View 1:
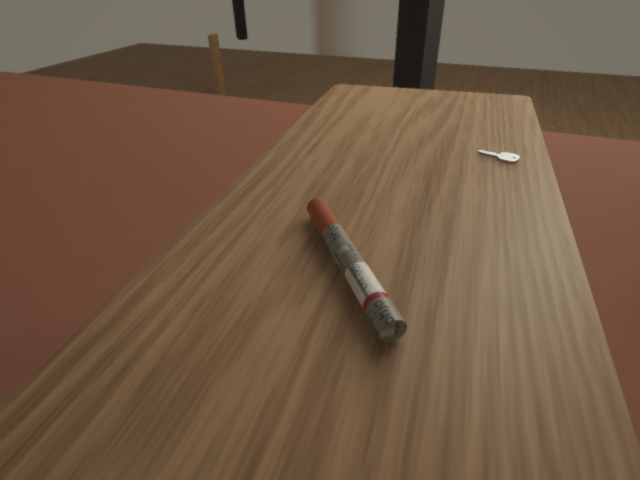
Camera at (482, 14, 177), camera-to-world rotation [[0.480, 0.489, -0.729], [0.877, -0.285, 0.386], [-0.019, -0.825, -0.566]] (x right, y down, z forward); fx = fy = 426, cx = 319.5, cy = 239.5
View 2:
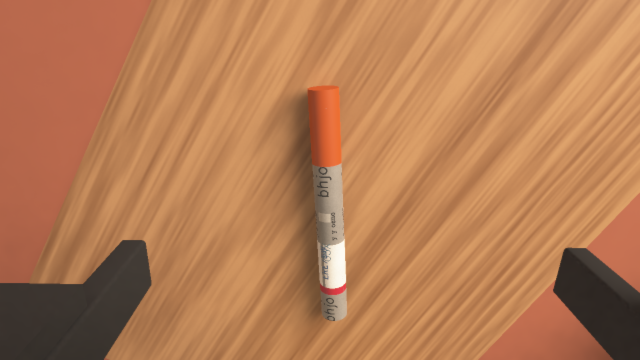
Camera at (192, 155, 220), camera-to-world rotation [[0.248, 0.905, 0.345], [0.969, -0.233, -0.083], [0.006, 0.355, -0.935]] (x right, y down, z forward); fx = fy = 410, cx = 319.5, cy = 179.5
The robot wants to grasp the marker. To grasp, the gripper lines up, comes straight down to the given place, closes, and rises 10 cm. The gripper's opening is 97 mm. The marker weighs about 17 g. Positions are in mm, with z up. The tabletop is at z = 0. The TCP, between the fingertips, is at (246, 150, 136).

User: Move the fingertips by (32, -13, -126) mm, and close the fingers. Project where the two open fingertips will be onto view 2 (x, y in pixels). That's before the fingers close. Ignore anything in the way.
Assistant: (237, 191) and (412, 194)

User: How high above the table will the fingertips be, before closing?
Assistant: 10 mm

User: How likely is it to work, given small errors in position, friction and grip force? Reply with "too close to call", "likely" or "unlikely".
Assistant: too close to call

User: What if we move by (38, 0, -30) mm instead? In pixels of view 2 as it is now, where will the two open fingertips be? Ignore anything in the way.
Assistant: (227, 308) and (514, 312)

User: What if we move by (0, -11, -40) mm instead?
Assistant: (166, 203) and (458, 208)

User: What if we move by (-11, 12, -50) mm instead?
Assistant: (227, 146) and (511, 152)
